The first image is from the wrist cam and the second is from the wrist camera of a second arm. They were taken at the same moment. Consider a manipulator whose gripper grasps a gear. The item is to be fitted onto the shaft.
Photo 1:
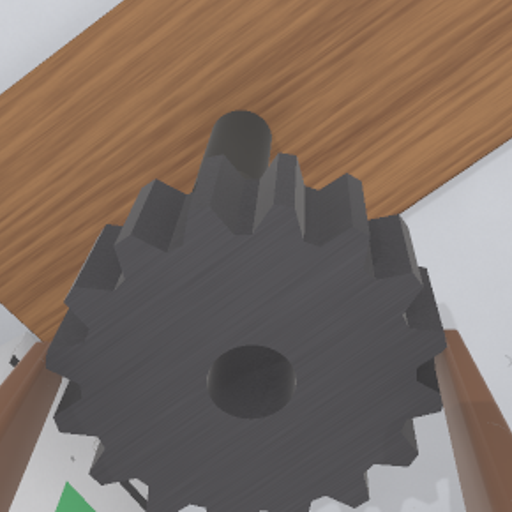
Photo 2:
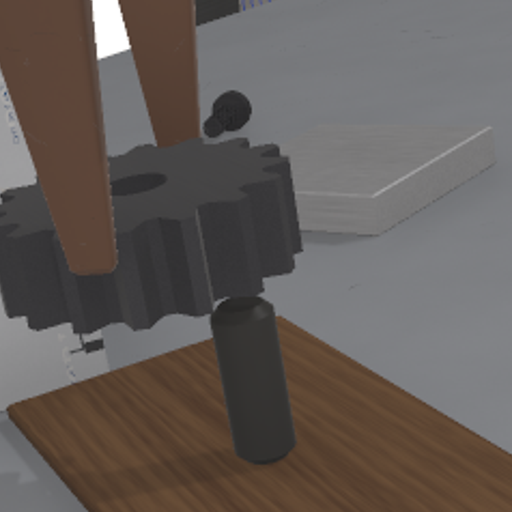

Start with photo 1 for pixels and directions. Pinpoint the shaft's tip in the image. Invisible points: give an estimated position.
(226, 207)

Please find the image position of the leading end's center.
(259, 311)

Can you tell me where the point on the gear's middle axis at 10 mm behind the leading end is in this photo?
(255, 347)

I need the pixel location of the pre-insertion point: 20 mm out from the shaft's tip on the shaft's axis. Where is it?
(212, 267)

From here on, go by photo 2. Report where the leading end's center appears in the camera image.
(151, 273)

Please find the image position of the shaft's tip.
(239, 303)

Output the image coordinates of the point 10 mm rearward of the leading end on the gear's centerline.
(142, 225)

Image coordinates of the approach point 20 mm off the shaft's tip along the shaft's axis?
(222, 208)

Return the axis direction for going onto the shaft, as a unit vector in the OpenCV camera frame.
[0.19, 0.88, 0.44]

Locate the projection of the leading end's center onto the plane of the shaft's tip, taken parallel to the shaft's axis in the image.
(161, 321)

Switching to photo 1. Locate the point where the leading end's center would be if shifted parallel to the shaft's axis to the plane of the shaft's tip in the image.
(262, 278)

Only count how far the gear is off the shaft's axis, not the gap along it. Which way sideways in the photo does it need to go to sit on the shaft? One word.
left

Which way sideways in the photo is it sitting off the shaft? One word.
right

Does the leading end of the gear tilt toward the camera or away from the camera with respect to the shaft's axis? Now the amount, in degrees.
0°

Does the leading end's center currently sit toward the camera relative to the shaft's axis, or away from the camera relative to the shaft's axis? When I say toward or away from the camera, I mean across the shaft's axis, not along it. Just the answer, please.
Away

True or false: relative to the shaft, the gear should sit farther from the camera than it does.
False
